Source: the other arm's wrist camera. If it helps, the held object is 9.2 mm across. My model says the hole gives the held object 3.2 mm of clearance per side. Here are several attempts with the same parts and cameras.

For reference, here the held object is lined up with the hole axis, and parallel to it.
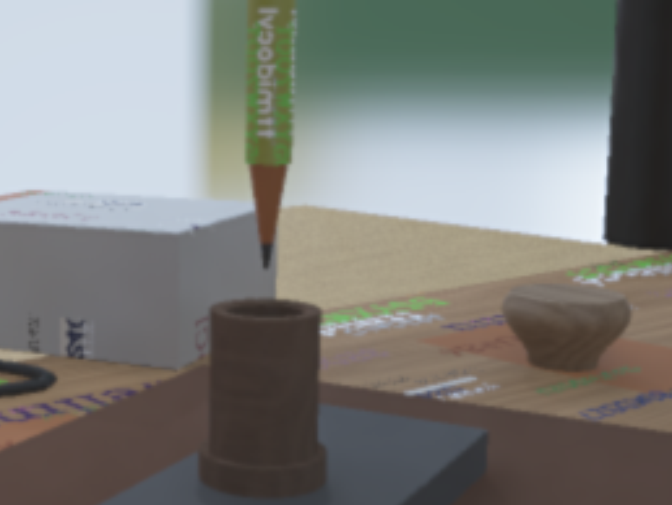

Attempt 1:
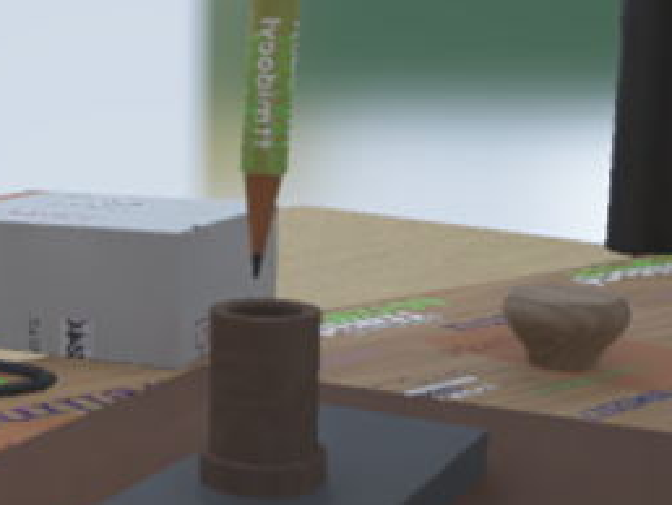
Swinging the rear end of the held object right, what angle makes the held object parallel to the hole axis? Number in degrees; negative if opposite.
-3
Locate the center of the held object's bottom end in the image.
(255, 278)
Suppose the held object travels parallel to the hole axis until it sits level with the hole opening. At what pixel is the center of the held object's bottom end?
(255, 308)
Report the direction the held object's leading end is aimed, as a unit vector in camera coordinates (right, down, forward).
[-0.05, 0.98, 0.19]

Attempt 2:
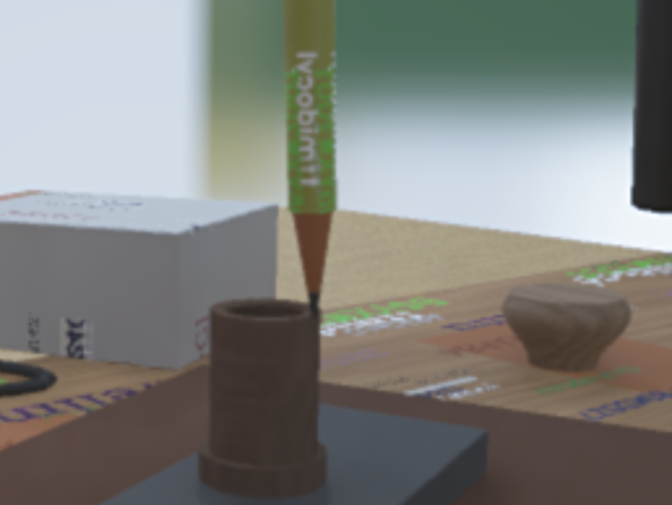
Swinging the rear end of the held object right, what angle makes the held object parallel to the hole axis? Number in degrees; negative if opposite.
3
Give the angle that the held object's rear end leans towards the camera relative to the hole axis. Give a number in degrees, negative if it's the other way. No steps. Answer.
3
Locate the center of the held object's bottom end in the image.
(314, 318)
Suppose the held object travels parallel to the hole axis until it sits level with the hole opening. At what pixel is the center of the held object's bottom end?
(314, 319)
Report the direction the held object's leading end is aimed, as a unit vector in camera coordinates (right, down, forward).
[0.05, 0.97, 0.22]

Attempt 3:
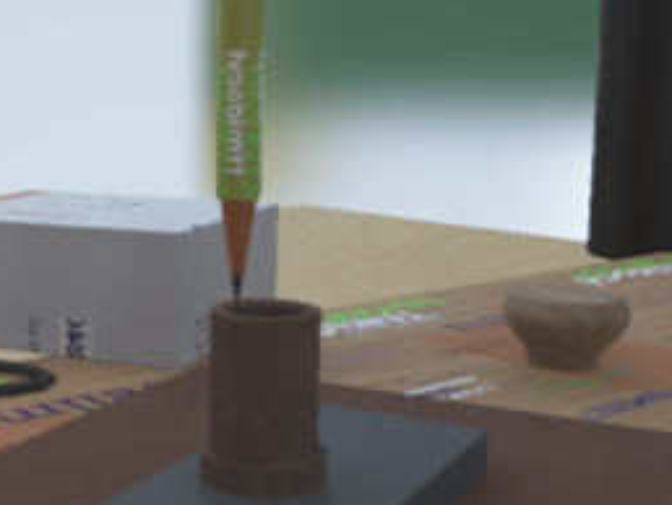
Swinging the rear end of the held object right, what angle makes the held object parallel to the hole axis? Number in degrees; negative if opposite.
0
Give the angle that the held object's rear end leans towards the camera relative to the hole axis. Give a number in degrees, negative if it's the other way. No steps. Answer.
0
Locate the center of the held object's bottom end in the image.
(236, 299)
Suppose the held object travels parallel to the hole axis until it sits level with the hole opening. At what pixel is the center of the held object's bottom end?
(236, 300)
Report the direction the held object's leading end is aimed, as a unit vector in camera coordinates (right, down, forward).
[0.00, 0.98, 0.19]

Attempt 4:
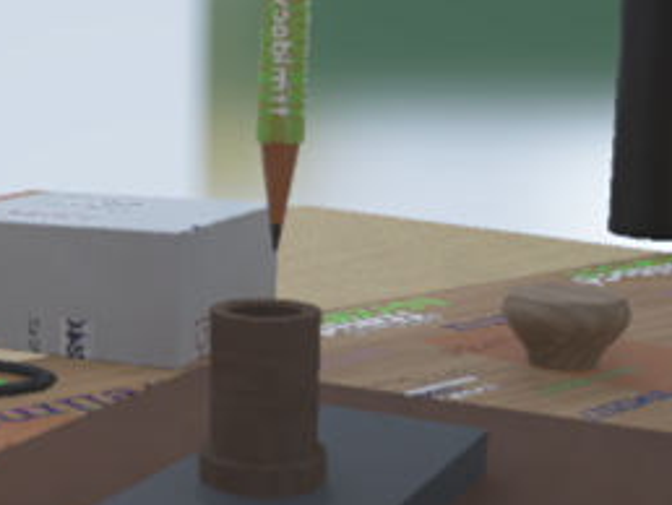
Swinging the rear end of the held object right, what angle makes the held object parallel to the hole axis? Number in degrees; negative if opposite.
-1
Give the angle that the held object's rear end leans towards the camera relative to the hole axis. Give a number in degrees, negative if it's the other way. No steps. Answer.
-5
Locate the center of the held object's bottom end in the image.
(275, 251)
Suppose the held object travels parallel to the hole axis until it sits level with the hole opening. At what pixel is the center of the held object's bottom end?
(273, 311)
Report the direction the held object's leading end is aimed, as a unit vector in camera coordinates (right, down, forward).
[-0.03, 0.99, 0.11]

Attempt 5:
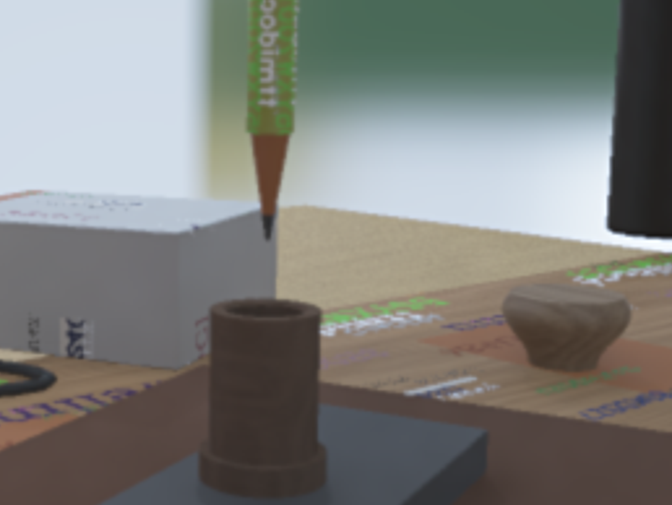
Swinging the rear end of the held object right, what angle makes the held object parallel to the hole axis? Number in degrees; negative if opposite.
0
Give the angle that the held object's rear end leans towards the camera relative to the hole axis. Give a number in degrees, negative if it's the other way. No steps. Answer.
1
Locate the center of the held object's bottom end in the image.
(267, 240)
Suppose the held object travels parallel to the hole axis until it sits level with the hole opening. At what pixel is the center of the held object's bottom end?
(266, 309)
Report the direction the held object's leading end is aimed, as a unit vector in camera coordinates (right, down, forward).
[0.00, 0.98, 0.20]
